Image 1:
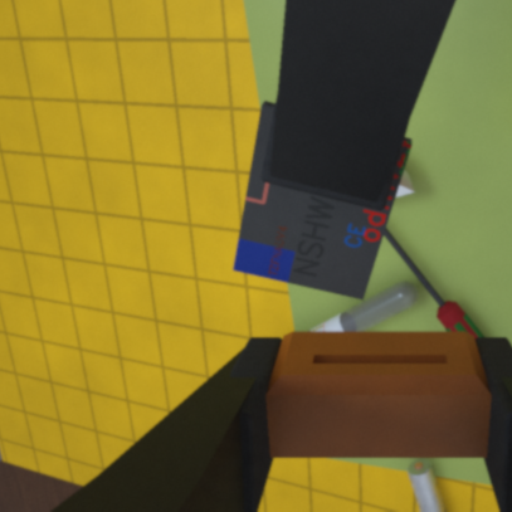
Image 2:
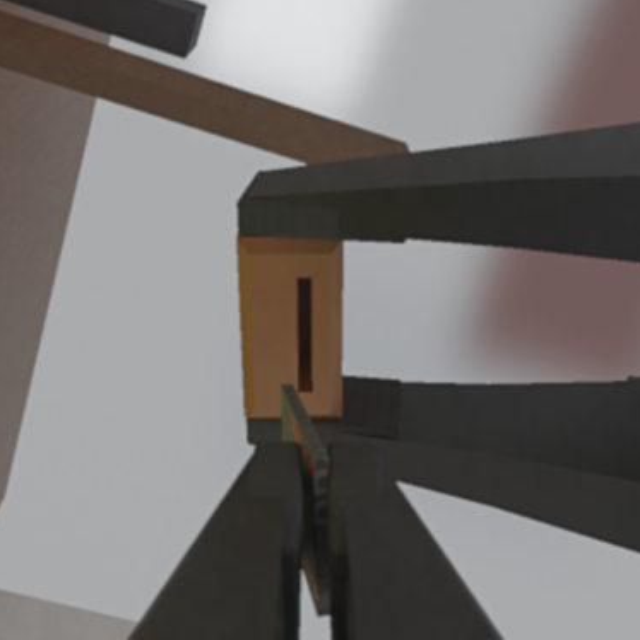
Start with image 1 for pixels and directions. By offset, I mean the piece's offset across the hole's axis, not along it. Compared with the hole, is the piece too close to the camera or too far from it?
Too far
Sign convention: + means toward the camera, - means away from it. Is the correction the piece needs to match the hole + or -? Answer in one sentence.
The correction is +.
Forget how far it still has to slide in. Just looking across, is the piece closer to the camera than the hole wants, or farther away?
farther away
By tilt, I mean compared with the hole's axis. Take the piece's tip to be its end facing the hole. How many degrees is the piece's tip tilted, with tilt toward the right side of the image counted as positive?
-14°
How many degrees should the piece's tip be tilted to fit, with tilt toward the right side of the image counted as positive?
14°
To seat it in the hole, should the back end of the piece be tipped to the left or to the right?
left
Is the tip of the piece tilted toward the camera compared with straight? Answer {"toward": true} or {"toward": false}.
{"toward": false}
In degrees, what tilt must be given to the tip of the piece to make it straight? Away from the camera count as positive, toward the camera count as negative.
-12°
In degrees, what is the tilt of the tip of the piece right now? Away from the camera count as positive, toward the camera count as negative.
+12°
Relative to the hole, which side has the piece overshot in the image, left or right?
Left
